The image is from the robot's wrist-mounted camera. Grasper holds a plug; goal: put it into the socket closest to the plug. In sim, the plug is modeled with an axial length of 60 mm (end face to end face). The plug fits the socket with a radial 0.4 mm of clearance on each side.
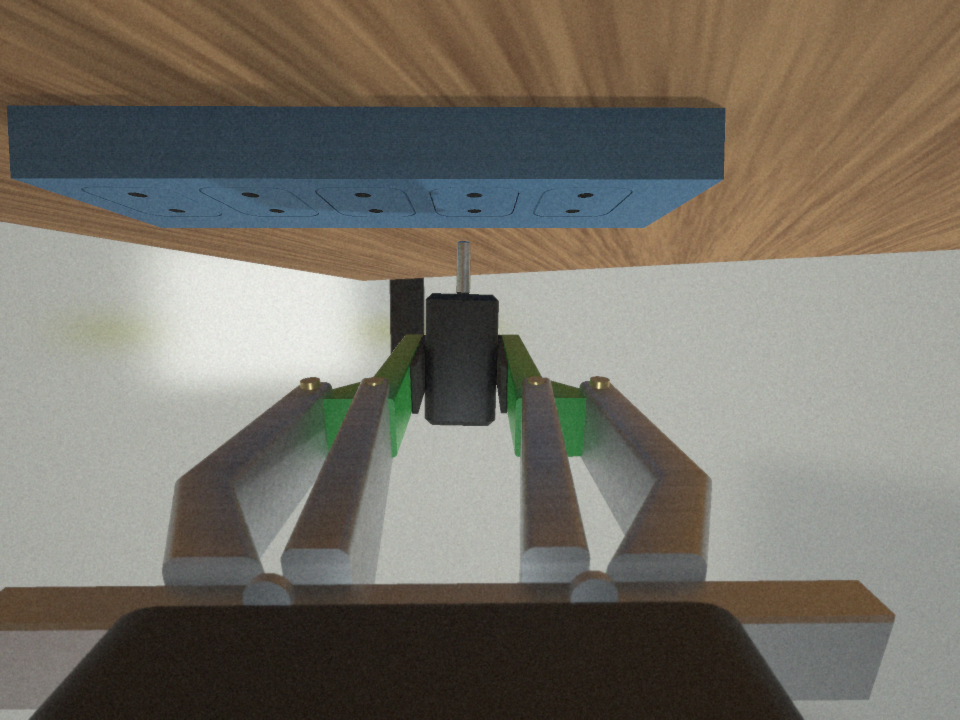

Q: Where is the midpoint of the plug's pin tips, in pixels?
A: (464, 244)
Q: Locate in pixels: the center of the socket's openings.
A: (474, 203)
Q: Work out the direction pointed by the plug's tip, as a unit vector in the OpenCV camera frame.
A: [0.03, -0.99, -0.13]
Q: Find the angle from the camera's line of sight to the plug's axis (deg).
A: 83.9
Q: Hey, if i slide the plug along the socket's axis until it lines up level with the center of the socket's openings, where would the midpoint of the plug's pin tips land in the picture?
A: (464, 205)
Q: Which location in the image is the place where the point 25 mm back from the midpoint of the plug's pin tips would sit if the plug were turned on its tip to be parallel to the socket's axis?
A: (464, 317)
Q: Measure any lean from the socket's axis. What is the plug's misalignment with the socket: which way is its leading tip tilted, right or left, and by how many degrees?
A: Right, 1.5 degrees
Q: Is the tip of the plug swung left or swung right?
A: It's swung right.
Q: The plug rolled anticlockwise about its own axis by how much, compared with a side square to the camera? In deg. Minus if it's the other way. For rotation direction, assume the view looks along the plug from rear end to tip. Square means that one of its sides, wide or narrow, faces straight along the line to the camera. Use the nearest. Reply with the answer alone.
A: +1.5
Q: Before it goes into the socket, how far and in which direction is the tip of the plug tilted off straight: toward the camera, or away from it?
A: 4.4° toward the camera
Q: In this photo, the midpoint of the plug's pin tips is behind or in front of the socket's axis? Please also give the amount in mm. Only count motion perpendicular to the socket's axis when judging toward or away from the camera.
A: 2.1 mm behind
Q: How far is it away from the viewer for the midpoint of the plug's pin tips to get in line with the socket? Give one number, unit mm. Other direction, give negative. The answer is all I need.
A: -2.1
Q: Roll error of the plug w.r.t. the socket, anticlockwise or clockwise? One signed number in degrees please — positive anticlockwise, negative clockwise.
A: 0.0
